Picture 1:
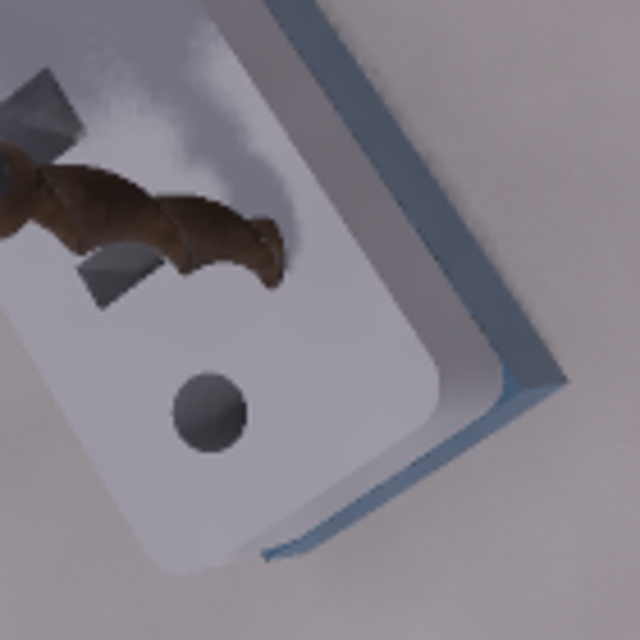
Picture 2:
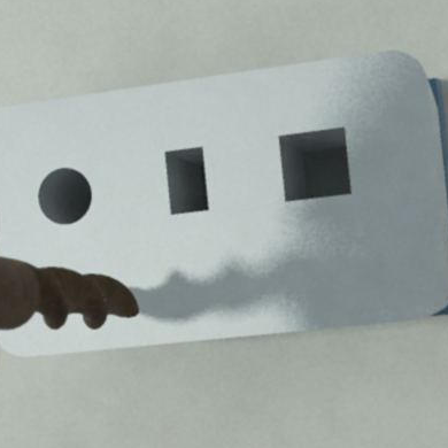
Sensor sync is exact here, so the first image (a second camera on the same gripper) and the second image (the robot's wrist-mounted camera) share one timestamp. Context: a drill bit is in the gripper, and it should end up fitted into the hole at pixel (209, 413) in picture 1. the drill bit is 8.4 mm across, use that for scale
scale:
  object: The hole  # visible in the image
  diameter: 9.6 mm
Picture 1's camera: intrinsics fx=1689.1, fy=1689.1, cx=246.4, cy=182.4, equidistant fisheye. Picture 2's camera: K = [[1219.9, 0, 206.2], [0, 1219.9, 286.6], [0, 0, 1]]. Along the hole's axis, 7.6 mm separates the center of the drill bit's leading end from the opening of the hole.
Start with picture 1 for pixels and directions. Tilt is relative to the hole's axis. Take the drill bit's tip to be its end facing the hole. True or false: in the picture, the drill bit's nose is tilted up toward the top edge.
False

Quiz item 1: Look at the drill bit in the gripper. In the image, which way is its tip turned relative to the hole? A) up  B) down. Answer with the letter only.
B
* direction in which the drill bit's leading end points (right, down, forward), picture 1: [0.43, 0.13, 0.89]
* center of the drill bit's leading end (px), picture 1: (269, 254)
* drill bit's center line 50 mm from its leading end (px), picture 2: (17, 295)
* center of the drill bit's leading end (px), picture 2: (115, 303)
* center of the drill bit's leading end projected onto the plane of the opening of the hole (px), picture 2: (129, 302)

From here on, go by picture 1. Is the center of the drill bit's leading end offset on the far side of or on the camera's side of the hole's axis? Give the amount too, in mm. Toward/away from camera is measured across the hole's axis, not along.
camera's side, 11 mm

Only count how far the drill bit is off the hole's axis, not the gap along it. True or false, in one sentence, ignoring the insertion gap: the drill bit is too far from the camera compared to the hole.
False, it is not too far from the camera.
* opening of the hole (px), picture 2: (64, 196)
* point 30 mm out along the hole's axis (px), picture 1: (94, 425)
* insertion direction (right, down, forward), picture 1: [0.37, 0.08, 0.93]
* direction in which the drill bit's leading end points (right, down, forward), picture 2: [0.16, 0.03, 0.99]
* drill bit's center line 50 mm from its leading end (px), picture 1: (25, 197)
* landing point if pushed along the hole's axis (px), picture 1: (293, 257)

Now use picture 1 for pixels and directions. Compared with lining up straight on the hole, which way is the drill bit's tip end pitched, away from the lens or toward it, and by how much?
Toward the lens, 4°

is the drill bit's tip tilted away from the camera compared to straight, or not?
no

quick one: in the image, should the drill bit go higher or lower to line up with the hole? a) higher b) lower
b
